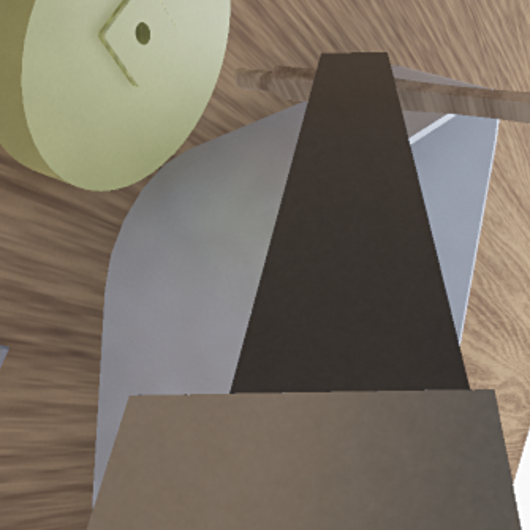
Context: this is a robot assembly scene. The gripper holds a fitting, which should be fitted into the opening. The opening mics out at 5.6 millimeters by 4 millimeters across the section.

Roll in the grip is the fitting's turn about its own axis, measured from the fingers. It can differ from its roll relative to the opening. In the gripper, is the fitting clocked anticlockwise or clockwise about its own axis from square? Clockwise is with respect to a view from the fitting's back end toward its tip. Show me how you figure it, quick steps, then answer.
Across its tip, its midline runs from (237, 85) to (243, 71)
Square in the fingers, that would run from (235, 81) to (244, 74)
So it's rolled about 30° anticlockwise
So: Anticlockwise

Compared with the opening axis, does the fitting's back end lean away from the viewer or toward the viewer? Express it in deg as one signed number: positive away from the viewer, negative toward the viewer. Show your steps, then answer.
If it were straight, the fitting would be seen about 59° from end-on
It's seen about 61° from end-on
Its back end leans 61 - 59 = 2° away from the viewer, so its tip points toward the viewer
So: 2

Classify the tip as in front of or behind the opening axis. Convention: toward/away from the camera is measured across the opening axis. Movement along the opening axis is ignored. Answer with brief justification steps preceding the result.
Tip at (240, 78), opening at (143, 33)
Gap along the axis ≈ 26.0 mm
Pushed straight in, it lands at (132, 48)
Its miss has a component of 6.0 px toward the viewer
Scale that way ≈ 3.19 px/mm
Offset = 6.0 / 3.19 = 1.9 mm
So: In front
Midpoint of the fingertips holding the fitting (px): (355, 84)
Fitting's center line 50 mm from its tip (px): (504, 105)
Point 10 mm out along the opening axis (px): (182, 44)
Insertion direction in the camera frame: [-0.88, -0.22, 0.41]
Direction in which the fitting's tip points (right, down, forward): [-0.93, -0.08, 0.37]
